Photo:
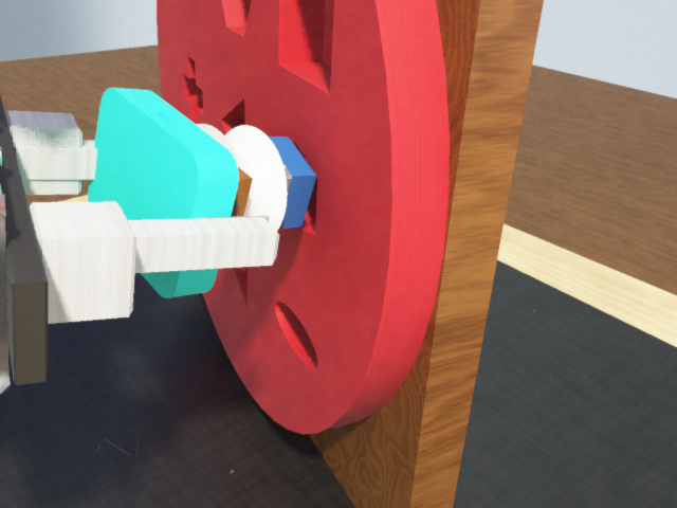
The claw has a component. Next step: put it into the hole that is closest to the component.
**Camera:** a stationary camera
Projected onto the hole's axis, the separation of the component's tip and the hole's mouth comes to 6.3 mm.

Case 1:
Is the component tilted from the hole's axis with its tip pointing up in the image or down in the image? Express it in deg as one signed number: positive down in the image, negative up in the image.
4.3
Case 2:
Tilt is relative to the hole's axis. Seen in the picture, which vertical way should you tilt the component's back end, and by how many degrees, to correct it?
Down, 4.3°
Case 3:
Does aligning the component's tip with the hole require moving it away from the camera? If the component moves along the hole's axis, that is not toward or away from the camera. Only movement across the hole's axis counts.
yes
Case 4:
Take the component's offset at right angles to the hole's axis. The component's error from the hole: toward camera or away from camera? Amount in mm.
Toward camera, 6.3 mm.
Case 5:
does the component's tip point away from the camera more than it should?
yes
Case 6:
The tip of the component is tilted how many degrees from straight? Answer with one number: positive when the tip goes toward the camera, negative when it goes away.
-17.8°
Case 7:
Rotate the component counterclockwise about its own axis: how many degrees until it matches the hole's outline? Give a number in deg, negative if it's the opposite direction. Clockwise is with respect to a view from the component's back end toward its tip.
5.8
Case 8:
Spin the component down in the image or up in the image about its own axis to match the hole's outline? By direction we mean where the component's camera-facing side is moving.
up
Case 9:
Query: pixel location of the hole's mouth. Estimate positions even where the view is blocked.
(299, 191)
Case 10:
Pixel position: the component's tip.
(287, 184)
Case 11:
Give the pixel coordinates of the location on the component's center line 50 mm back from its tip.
(153, 189)
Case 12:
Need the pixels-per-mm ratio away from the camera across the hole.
1.1
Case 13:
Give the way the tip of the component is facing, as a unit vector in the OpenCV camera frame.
[0.73, -0.09, 0.68]
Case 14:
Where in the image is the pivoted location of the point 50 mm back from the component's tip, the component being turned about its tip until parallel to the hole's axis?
(137, 204)
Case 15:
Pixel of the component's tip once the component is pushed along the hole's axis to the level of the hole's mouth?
(305, 182)
